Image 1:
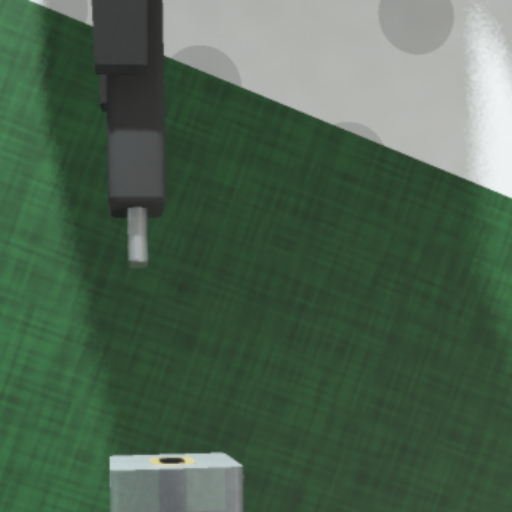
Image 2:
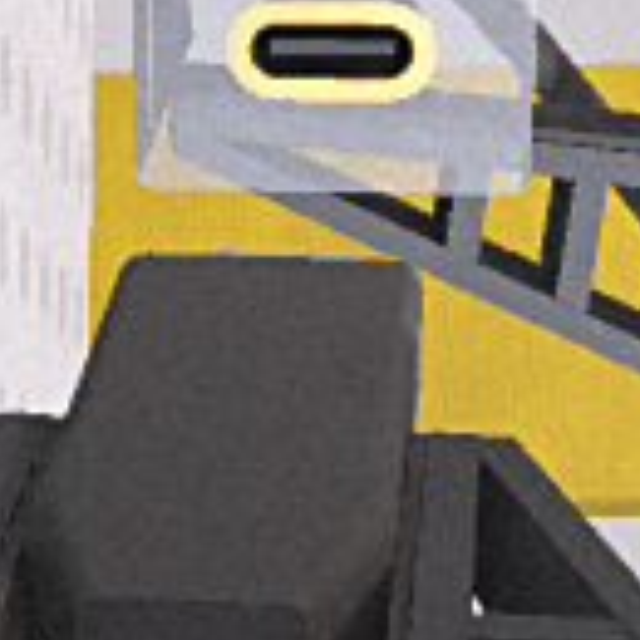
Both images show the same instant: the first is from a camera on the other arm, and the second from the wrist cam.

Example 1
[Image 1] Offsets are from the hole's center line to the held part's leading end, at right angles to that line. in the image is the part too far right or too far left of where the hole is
too far left

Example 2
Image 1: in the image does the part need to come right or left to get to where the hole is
right
